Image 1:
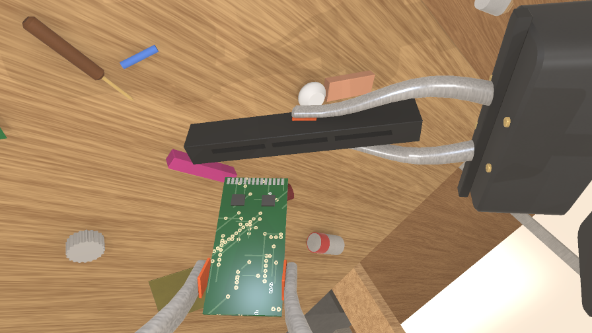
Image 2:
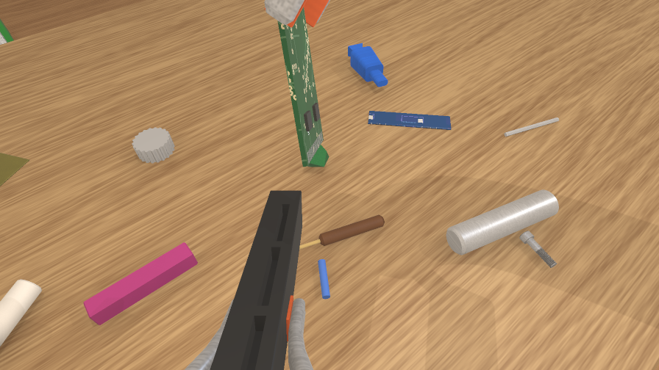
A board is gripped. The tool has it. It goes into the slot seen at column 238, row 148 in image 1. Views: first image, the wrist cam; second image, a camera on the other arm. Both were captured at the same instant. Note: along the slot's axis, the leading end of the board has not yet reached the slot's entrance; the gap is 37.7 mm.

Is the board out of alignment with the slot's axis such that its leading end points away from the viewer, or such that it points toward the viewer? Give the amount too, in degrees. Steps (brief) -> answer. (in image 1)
If it were straight, the board would be seen about 51° from end-on
It's seen about 59° from end-on
Its back end leans 59 - 51 = 8° away from the viewer, so its leading end points toward the viewer
Answer: toward, 8°

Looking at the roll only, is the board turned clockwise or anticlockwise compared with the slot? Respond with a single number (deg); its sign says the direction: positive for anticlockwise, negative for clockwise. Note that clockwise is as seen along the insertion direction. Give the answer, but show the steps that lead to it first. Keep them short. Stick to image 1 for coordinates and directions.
Across its leading end, its midline runs from (225, 177) to (288, 178)
Matched to the slot, that would run from (226, 180) to (287, 176)
So it's rolled about 8° clockwise
Answer: -8

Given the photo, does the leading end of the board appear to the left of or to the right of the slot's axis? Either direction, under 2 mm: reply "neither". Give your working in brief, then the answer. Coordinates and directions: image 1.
Leading end at (256, 178), slot at (238, 148)
Gap along the axis ≈ 37.7 mm
Pushed straight in, it lands at (262, 126)
Its miss has a component of 20.5 px to the right
Scale that way ≈ 1.75 px/mm
Offset = 20.5 / 1.75 = 11.7 mm
Answer: right

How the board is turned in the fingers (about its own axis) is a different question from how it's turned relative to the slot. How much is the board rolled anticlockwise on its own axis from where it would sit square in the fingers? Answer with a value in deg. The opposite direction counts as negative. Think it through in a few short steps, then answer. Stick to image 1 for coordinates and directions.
Across its leading end, its midline runs from (225, 177) to (288, 178)
Square in the fingers, that would run from (225, 177) to (288, 178)
So it's rolled about 0°
Answer: 0

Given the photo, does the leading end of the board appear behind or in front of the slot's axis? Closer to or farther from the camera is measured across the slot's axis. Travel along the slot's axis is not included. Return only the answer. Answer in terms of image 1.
in front

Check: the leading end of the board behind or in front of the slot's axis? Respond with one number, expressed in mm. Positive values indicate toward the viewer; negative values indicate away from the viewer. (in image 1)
+20.5
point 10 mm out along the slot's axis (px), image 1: (236, 161)
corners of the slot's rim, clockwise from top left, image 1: (211, 149), (264, 143), (265, 148), (213, 153)
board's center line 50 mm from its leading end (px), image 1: (245, 283)
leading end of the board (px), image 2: (314, 152)
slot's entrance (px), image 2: (282, 220)
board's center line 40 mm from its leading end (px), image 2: (295, 31)
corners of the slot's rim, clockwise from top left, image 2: (282, 204), (289, 204), (282, 241), (272, 241)
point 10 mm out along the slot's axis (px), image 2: (280, 200)
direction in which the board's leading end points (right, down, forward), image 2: [0.14, 0.92, 0.36]
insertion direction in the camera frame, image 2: [0.00, 0.91, 0.40]
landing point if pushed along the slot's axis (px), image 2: (315, 243)

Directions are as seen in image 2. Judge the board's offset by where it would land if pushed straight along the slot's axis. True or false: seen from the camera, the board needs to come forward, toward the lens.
False

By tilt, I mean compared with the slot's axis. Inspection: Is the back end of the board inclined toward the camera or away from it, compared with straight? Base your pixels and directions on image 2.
The back end is inclined 3° away from the camera.
